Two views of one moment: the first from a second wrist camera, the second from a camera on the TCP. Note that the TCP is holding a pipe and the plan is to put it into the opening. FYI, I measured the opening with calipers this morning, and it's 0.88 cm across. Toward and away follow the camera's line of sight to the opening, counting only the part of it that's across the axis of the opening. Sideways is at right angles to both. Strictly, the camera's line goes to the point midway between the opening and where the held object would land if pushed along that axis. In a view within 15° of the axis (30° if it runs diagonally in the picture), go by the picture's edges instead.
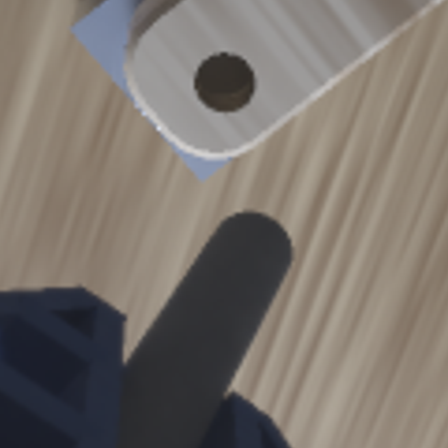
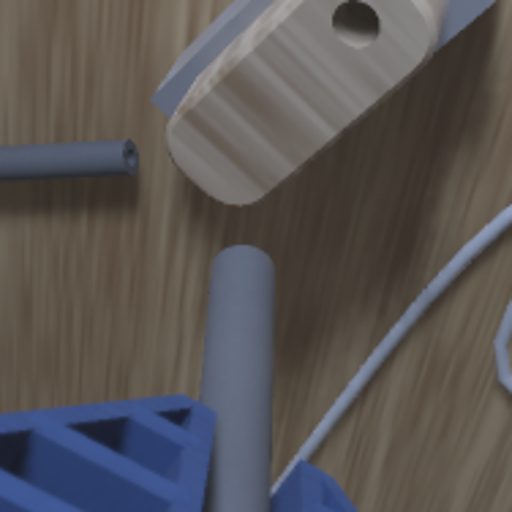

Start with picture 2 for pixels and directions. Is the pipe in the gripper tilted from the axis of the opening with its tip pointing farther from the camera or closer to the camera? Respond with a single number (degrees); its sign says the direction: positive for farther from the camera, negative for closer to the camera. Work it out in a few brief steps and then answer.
Tip at x=243, y=271
30 mm back along its center line: x=234, y=423
If it were straight, that would be at x=173, y=427
The difference has a component of 21.8 px closer to the camera
At about 6.12 px/mm, that's 21.8 / 6.12 = 3.6 mm
Its tail end leans asin(3.6 / 30) = 7° that way, so its tip points farther from the camera
=> 7
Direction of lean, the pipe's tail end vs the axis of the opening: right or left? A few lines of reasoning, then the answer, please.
Tip at x=243, y=271
30 mm back along its center line: x=234, y=423
If it were straight, that would be at x=173, y=427
The difference has a component of 54.2 px right
At about 9.08 px/mm, that's 54.2 / 9.08 = 6.0 mm
Its tail end leans asin(6.0 / 30) = 12° that way, so its tip points left
=> right
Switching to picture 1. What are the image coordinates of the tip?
x=251, y=250
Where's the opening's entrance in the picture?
x=225, y=83
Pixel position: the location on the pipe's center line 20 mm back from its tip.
x=208, y=323
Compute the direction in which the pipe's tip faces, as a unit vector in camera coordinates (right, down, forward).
[0.08, -0.35, 0.93]
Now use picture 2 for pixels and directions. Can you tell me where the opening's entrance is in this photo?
x=356, y=24
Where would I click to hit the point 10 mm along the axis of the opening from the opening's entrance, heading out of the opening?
x=345, y=48
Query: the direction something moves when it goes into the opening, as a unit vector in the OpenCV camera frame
[0.13, -0.66, 0.74]
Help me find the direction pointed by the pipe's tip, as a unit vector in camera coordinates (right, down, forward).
[-0.11, -0.65, 0.75]
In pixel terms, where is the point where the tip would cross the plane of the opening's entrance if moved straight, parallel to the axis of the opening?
x=353, y=26
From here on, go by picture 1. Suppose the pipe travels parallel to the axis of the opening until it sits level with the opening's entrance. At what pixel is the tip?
x=228, y=79
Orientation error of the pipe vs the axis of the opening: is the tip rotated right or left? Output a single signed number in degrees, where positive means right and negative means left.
13
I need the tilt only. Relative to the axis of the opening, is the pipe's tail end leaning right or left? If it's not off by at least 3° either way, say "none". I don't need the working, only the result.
left
